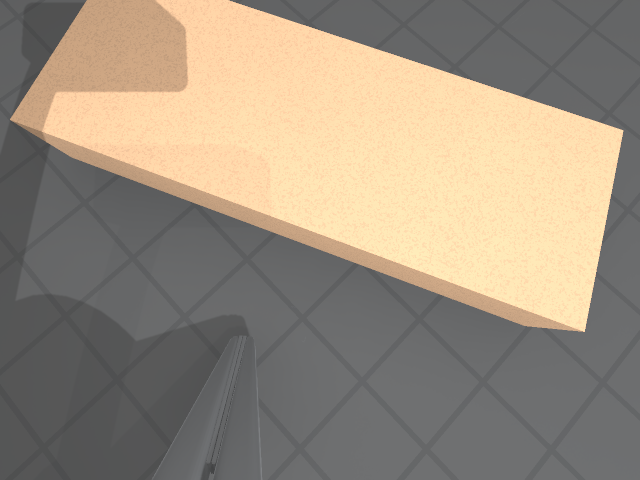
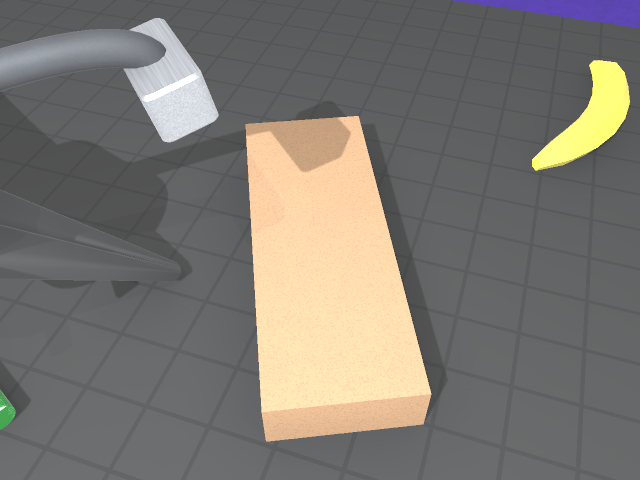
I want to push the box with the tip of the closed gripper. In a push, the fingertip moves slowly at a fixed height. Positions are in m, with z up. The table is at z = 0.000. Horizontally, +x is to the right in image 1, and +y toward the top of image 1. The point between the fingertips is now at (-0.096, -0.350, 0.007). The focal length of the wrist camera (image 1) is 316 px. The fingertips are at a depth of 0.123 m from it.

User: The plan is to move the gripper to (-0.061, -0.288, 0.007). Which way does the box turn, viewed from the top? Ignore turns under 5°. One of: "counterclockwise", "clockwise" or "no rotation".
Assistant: counterclockwise
